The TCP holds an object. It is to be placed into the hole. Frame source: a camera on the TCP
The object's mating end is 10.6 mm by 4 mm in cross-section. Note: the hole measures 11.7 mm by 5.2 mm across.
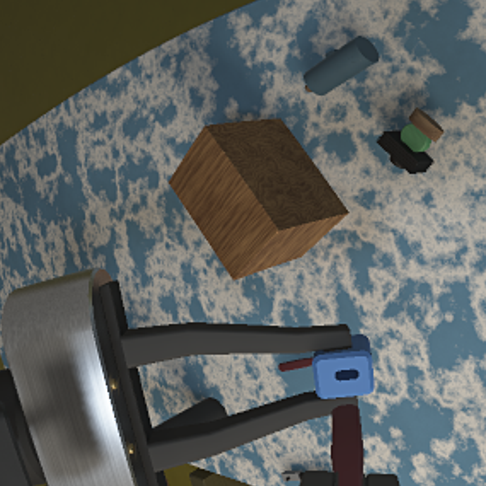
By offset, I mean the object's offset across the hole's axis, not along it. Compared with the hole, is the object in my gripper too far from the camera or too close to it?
It's too close to the camera.
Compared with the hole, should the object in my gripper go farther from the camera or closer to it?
It should go farther from the camera.
